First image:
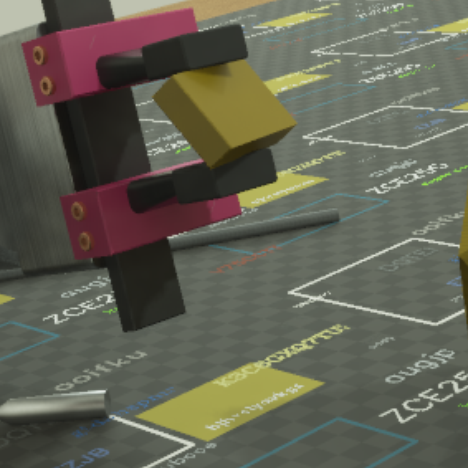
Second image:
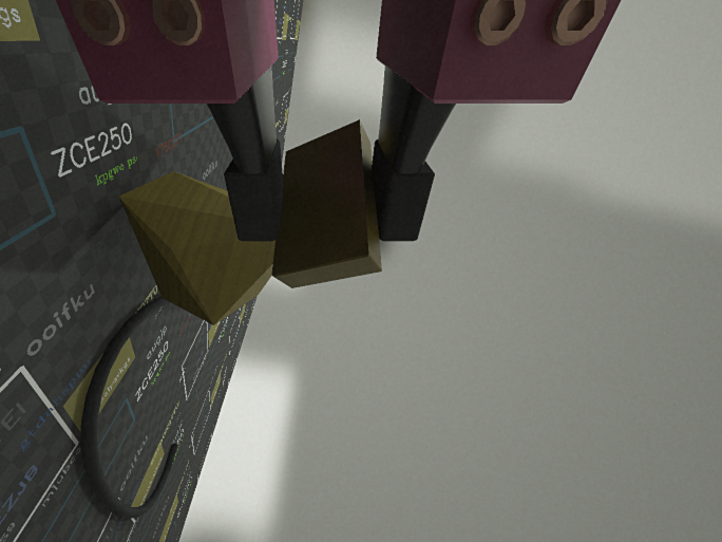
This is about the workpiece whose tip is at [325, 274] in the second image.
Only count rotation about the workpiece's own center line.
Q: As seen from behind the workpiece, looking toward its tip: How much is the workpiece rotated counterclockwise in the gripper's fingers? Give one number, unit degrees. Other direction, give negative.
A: -28
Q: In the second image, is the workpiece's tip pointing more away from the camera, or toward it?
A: toward
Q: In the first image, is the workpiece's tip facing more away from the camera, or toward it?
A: toward
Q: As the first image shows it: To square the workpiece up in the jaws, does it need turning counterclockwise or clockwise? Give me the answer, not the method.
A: clockwise
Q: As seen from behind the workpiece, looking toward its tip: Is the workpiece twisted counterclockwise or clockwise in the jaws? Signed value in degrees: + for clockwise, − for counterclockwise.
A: +28
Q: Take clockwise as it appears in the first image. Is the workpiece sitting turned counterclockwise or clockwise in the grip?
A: counterclockwise
